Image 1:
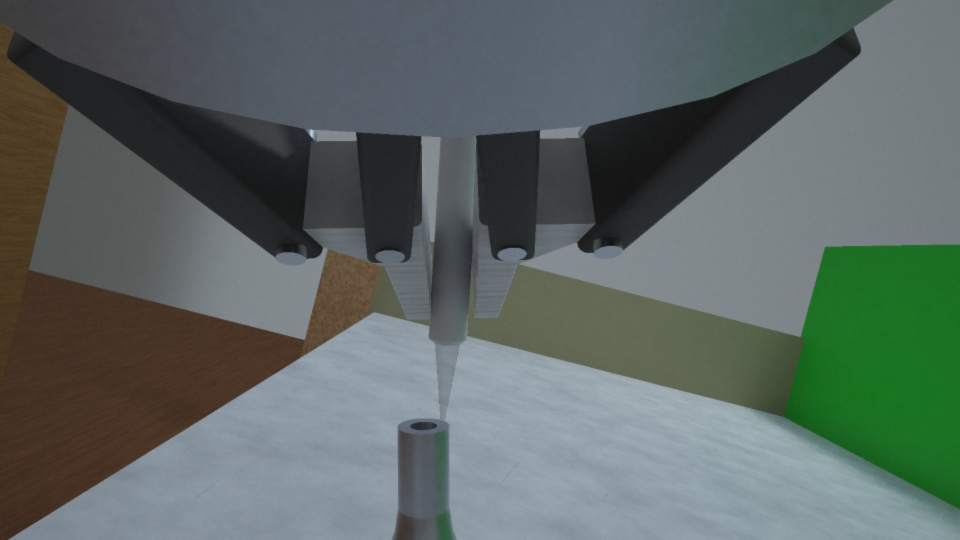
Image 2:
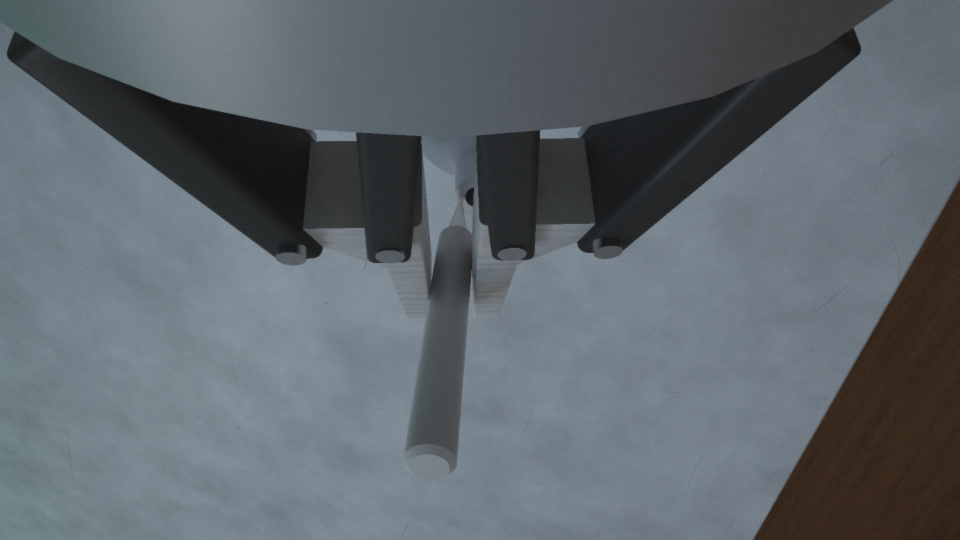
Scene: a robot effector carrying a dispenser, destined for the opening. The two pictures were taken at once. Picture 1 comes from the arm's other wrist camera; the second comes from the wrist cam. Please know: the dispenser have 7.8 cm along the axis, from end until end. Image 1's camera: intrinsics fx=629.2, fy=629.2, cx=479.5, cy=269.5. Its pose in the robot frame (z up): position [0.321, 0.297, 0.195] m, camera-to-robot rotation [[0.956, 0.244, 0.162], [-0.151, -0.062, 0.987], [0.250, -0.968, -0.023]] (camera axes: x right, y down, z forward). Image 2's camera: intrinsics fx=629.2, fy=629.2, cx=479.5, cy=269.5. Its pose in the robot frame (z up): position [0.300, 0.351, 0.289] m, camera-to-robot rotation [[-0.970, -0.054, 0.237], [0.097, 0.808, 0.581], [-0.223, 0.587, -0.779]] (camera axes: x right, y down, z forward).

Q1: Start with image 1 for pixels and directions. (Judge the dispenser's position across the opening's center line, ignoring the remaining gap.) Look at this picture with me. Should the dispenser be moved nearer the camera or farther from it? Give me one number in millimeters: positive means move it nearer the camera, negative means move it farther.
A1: +0.9 mm

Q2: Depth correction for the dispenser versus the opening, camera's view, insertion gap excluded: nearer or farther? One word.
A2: nearer

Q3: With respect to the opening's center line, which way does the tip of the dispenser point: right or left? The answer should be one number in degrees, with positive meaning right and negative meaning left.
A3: -4

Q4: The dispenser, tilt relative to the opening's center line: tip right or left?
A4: left
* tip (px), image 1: (442, 419)
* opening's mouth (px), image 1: (423, 425)
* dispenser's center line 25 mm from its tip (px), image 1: (450, 301)
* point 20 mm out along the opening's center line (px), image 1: (423, 330)
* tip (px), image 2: (460, 202)
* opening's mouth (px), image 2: (476, 197)
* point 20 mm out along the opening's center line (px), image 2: (478, 240)
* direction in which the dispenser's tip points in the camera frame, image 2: [0.03, -0.58, 0.81]
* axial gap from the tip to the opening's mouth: 1.1 mm
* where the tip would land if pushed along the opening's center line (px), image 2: (460, 200)
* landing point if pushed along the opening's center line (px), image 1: (442, 424)

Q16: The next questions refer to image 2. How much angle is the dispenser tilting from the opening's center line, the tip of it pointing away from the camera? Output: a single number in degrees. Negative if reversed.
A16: 0
